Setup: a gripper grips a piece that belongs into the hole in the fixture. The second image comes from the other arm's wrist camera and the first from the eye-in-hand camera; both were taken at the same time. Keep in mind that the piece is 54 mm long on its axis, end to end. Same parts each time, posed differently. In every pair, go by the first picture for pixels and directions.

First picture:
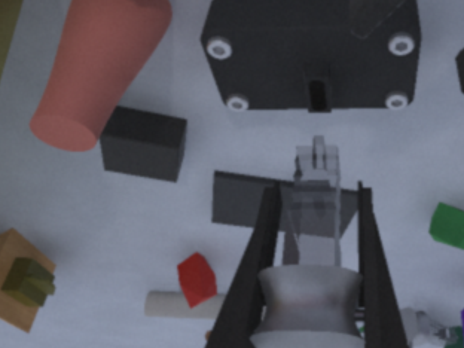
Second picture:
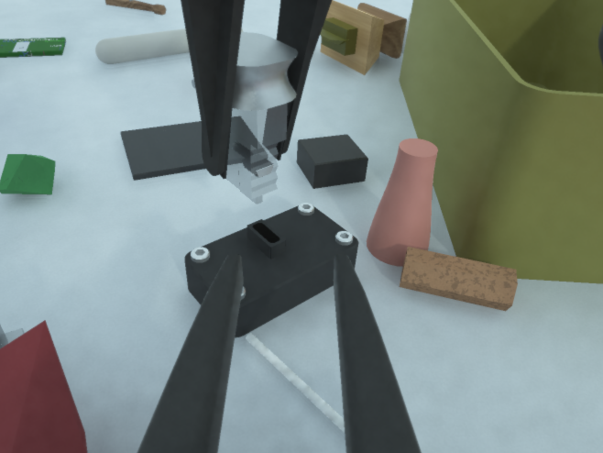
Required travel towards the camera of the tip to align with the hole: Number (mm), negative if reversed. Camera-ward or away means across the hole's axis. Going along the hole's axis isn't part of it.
9
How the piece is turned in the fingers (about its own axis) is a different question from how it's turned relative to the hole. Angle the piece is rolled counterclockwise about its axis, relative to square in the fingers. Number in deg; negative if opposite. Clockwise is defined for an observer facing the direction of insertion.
2
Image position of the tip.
(320, 146)
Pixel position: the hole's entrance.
(317, 96)
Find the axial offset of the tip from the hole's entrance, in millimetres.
12 mm

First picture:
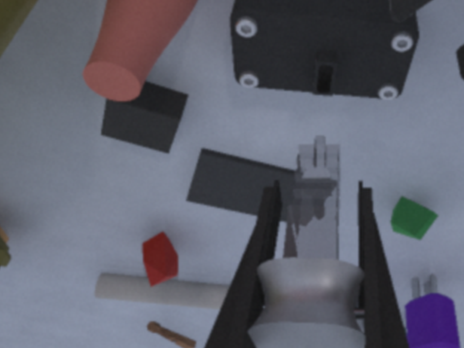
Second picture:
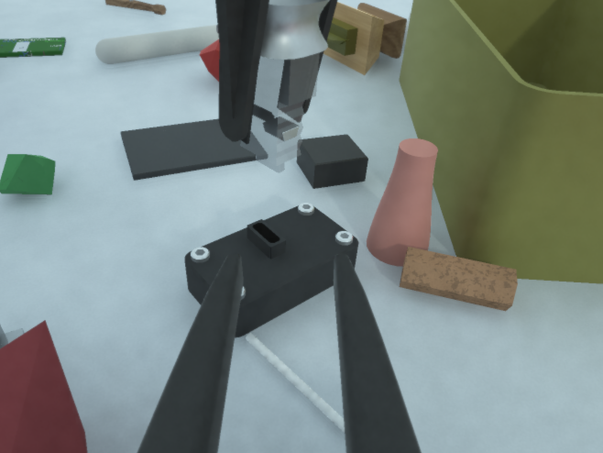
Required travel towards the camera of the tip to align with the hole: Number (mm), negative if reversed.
-2
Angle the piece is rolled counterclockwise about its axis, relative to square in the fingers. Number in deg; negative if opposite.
0
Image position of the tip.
(321, 147)
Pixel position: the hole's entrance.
(324, 79)
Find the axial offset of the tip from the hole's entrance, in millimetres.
30 mm

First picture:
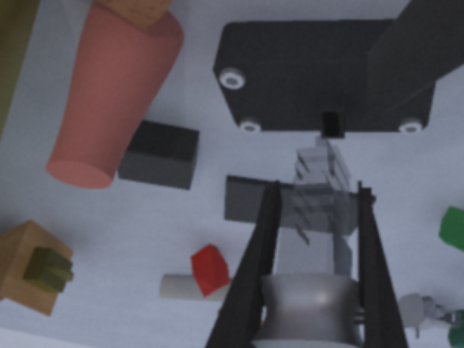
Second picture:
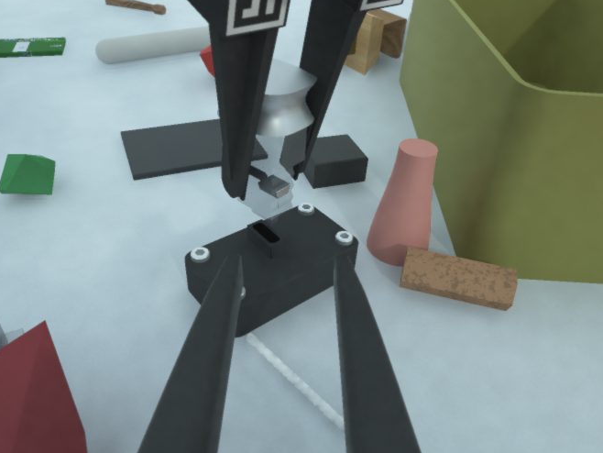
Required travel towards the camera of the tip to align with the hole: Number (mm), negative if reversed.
3
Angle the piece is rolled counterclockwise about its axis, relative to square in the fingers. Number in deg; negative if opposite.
12
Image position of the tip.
(325, 145)
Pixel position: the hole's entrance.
(331, 124)
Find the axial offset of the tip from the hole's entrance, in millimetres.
5 mm

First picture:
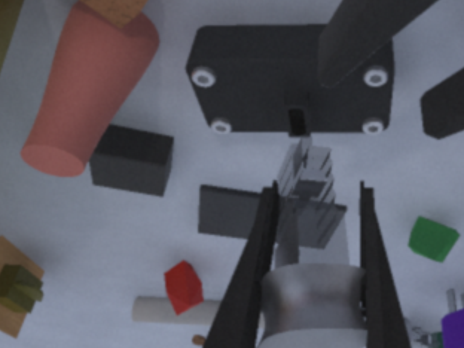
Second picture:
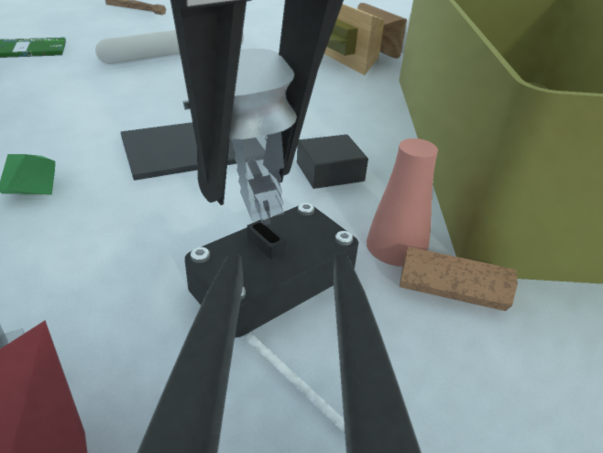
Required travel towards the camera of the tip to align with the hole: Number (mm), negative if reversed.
-2
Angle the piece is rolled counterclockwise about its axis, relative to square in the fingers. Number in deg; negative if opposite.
-20
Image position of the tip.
(302, 146)
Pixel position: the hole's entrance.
(297, 122)
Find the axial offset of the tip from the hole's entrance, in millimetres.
10 mm
